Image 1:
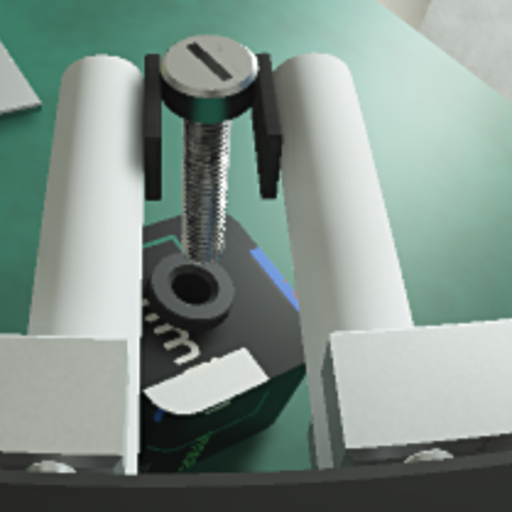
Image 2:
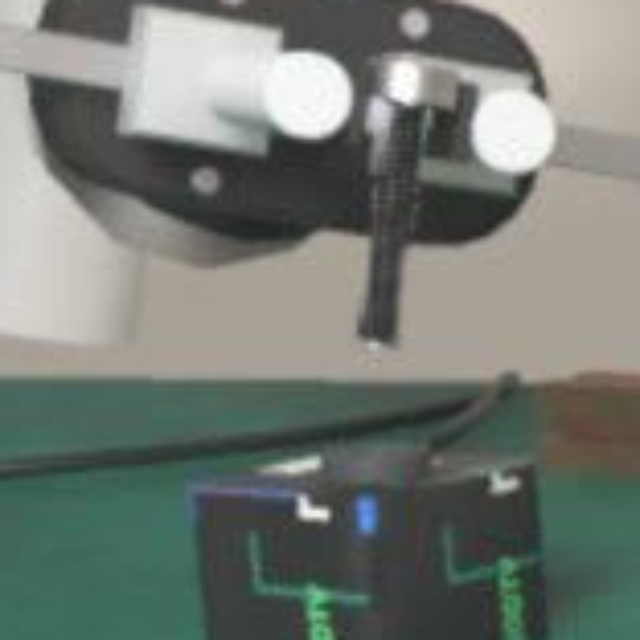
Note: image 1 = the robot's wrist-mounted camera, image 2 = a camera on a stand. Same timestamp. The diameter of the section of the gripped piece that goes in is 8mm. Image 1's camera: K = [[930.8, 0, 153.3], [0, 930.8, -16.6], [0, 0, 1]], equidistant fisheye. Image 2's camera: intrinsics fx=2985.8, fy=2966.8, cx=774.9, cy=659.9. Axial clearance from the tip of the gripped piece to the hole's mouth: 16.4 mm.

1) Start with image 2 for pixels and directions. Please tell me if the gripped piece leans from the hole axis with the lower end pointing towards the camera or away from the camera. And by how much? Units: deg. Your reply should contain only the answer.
4° towards
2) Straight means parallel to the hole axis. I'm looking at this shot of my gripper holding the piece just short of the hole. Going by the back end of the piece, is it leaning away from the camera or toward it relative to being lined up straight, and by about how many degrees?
Away from the camera, 4°
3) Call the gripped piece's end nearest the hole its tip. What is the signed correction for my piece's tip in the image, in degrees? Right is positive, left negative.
13°
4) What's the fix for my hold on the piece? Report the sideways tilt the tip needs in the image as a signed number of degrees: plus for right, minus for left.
13°
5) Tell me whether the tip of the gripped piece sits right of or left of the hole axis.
right
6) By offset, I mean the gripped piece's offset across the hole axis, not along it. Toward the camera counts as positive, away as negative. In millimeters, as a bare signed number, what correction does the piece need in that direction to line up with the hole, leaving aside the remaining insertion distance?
5.1
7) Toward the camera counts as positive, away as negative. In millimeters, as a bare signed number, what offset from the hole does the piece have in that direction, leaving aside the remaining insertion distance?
-5.1
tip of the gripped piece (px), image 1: [202, 250]
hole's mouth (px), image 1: [193, 285]
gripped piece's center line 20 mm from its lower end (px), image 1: [205, 176]
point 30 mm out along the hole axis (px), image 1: [234, 185]
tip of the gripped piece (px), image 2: [375, 344]
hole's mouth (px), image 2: [375, 449]
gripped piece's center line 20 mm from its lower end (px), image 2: [393, 222]
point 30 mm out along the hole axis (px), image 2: [359, 263]
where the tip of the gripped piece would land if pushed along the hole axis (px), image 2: [384, 444]
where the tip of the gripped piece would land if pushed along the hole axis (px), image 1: [181, 301]
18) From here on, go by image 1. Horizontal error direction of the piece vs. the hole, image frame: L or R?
L
